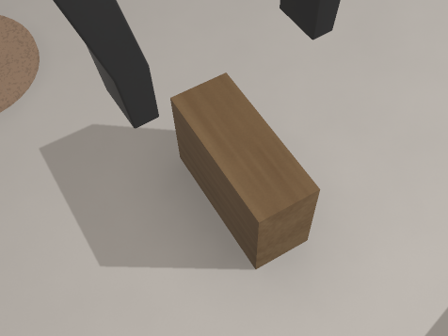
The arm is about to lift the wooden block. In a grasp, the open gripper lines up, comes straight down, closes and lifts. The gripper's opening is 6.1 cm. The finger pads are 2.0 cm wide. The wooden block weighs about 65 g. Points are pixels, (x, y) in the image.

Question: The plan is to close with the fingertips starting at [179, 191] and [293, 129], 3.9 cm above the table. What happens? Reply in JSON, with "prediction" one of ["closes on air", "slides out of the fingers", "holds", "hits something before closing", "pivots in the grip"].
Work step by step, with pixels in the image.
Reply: Way in: clear.
The fingers overlap it by 0.8 cm from their tips.
Width at the pads: 2.9 cm
Once gripped, the pads press on it head-on.
Weight: about 65 g
Center of mass: [241, 171], 0.2 cm horizontally from the middle of where it's gripped
The pads can hold that.
Answer: {"prediction": "holds"}
